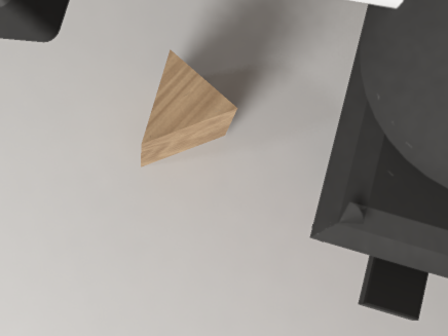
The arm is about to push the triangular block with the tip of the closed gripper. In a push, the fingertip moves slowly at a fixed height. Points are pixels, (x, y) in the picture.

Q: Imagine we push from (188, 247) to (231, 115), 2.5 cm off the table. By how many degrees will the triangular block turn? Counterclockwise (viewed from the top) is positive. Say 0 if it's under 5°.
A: 40

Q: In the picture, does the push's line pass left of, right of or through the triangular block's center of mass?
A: Right of it

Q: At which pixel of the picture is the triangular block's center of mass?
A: (179, 115)

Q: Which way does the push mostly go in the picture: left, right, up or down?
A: up
